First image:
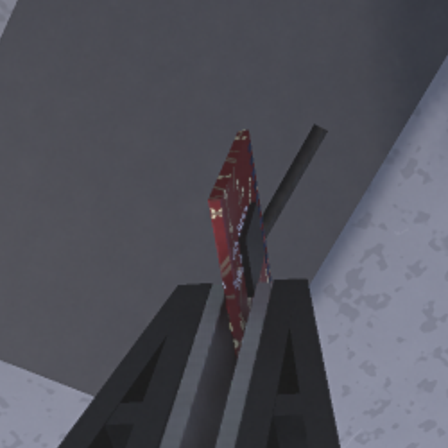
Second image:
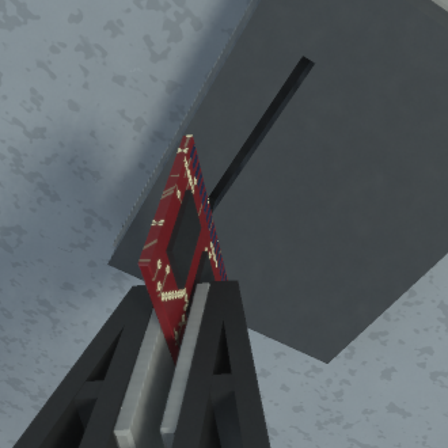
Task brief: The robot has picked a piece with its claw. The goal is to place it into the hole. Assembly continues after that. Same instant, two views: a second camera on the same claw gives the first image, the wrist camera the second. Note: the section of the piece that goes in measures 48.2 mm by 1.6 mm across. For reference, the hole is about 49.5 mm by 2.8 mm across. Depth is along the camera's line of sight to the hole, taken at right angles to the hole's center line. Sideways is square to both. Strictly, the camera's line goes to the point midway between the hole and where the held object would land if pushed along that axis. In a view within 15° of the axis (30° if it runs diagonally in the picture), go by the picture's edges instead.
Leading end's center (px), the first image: (265, 274)
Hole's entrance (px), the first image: (257, 237)
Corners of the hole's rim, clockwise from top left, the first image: (314, 123), (328, 131), (205, 343), (192, 337)
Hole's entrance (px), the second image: (251, 144)
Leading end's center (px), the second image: (214, 238)
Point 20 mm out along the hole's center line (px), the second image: (232, 204)
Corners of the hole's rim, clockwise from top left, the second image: (302, 55), (315, 63), (210, 216), (199, 211)
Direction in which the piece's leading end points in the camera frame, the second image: [0.03, -0.70, 0.71]
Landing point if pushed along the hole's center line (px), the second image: (240, 158)
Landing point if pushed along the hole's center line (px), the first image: (270, 218)
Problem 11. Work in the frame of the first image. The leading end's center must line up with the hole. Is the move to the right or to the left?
Left
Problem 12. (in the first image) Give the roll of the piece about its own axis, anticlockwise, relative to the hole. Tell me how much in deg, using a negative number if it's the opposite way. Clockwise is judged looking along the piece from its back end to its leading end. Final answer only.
35
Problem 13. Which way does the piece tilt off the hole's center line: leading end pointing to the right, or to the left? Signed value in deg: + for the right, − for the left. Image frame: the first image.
3
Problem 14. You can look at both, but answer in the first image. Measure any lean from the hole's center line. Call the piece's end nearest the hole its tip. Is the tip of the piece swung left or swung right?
It's swung right.
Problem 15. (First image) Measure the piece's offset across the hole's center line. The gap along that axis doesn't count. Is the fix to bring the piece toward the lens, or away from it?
Away from the lens, 4.3 mm.
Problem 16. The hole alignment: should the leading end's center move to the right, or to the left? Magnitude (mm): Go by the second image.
1.3 mm right
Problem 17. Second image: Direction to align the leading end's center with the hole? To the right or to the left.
Right
